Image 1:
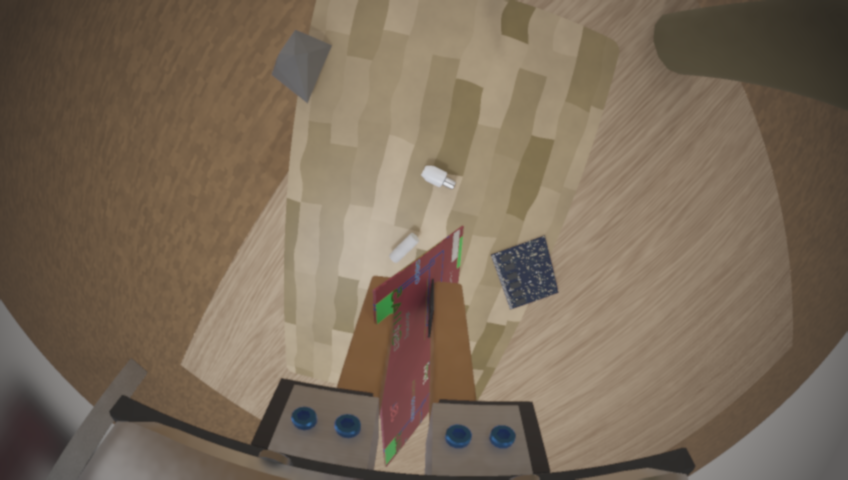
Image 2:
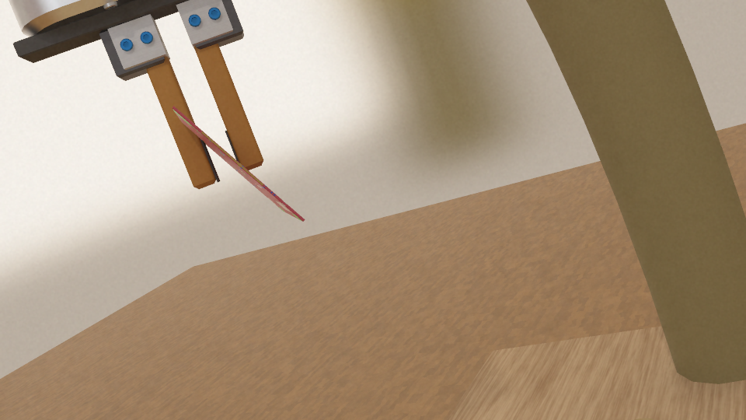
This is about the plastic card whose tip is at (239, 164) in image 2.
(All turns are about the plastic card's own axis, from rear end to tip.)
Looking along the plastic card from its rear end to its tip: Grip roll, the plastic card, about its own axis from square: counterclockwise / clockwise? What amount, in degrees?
Clockwise, 27.6°
